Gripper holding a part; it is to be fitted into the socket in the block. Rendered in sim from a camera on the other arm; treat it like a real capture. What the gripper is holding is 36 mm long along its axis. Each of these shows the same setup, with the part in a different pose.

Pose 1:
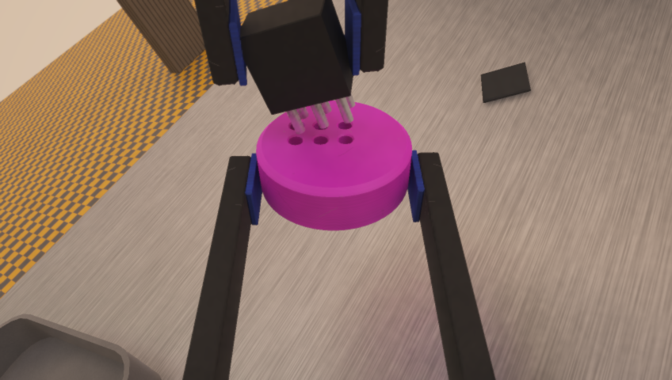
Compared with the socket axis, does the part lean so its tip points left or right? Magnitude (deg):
18° right
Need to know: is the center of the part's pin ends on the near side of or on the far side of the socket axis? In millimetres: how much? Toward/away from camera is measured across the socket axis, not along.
0.5 mm to the near side
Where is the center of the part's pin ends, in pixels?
(325, 118)
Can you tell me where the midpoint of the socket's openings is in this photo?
(320, 132)
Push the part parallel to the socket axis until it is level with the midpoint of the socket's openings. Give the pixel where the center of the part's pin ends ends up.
(326, 132)

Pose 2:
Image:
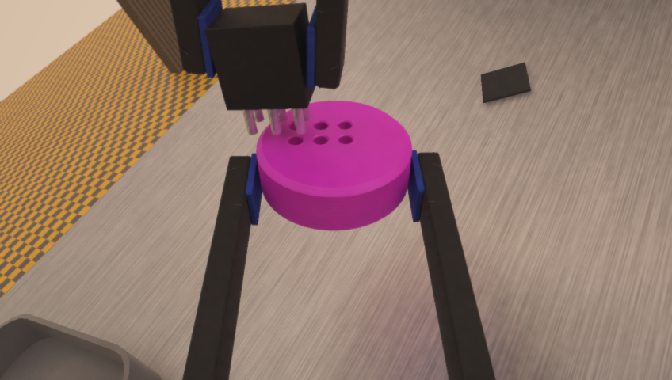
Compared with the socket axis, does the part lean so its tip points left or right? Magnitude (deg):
5° right
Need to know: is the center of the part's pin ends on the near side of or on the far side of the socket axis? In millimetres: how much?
1.8 mm to the far side
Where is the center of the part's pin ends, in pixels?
(279, 125)
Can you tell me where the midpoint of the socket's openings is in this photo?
(320, 132)
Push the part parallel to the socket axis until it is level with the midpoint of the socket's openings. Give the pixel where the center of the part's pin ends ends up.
(280, 131)

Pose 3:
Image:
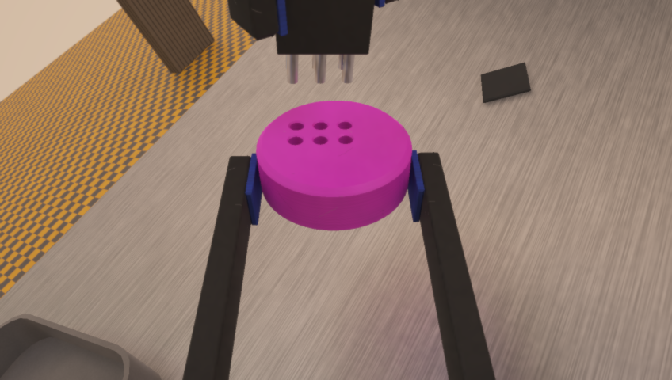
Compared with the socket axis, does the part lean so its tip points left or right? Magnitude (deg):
4° left
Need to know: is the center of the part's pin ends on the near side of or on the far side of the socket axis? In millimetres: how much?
0.4 mm to the far side
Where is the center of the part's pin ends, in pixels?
(318, 74)
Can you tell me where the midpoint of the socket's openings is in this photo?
(320, 132)
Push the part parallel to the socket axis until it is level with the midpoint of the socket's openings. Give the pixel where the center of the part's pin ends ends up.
(320, 131)

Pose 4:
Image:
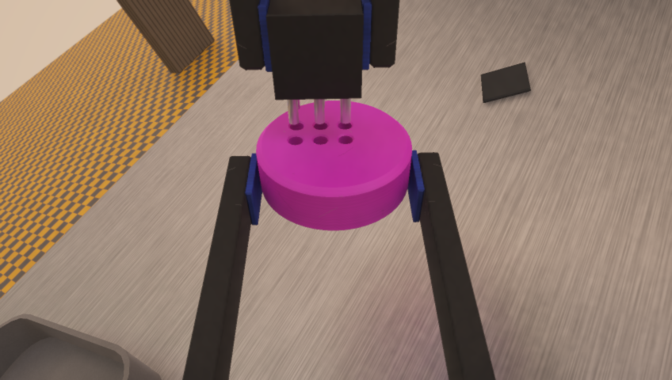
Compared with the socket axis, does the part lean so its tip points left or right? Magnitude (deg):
0°
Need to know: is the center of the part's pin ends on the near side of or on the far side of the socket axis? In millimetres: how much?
0.0 mm
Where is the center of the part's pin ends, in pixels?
(319, 114)
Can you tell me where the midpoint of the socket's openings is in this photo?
(320, 132)
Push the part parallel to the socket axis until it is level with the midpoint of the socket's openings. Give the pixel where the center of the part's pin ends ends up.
(320, 132)

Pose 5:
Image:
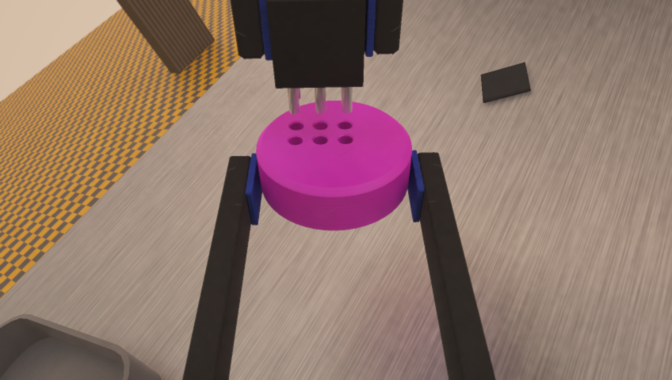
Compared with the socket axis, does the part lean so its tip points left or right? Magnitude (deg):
0°
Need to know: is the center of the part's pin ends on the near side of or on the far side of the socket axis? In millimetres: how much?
0.0 mm
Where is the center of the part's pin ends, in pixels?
(320, 103)
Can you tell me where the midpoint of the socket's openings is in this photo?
(320, 132)
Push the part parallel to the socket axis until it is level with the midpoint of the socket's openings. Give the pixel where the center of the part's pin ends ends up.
(322, 132)

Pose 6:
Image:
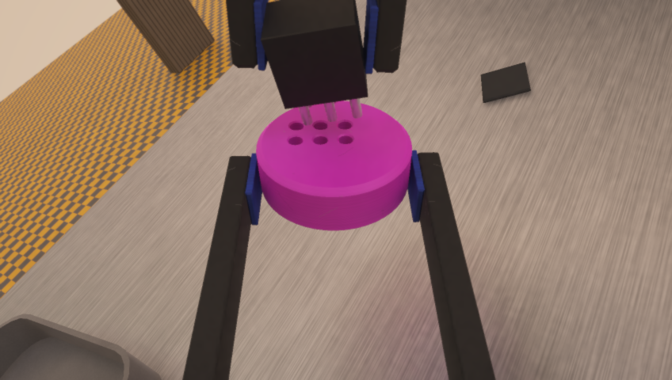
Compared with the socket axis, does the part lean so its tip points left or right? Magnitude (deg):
10° right
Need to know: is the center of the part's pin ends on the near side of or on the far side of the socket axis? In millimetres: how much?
3.3 mm to the far side
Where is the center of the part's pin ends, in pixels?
(332, 109)
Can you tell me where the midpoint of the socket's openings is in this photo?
(320, 132)
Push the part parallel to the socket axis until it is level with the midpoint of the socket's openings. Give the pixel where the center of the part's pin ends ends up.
(332, 125)

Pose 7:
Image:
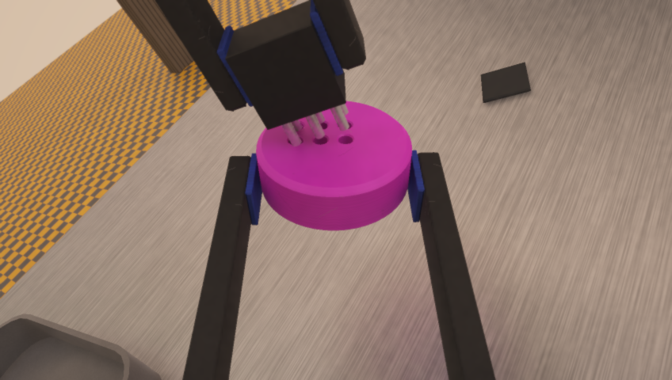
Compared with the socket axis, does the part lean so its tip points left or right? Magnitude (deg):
21° right
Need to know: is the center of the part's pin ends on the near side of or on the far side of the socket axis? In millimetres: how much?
2.8 mm to the near side
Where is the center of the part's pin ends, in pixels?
(320, 128)
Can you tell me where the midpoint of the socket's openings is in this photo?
(320, 132)
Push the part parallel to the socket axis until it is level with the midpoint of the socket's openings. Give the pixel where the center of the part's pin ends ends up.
(320, 137)
